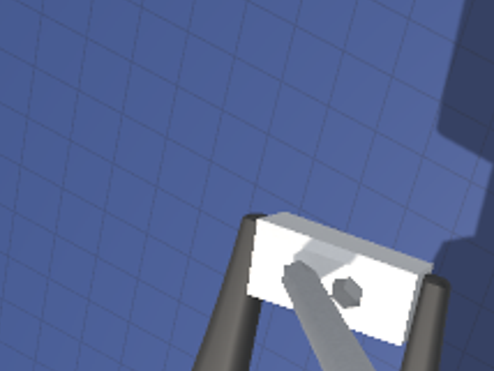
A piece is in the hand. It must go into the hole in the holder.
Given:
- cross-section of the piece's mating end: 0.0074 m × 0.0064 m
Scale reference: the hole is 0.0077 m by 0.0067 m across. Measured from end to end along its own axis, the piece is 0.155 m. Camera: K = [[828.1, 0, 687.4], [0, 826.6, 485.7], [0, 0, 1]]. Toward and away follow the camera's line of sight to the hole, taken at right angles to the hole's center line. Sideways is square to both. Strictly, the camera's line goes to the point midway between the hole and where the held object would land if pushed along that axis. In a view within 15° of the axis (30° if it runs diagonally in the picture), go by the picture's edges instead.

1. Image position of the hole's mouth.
(345,293)

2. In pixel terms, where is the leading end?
(298,276)

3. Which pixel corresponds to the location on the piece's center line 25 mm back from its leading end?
(316,309)

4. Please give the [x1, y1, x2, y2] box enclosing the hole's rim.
[329, 277, 361, 309]

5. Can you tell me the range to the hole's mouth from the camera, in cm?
20.7 cm

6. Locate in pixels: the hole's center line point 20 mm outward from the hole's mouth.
(309,313)

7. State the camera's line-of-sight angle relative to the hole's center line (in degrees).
24

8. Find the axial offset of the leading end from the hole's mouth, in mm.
2.1

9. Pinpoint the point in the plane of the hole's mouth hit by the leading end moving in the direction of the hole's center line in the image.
(302,274)

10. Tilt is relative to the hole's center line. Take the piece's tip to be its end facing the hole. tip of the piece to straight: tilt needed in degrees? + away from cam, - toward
-25°

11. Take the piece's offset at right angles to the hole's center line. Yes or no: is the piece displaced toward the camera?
No

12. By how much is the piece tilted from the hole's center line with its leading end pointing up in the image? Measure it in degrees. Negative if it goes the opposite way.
17

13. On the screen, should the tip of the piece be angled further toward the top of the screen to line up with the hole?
No
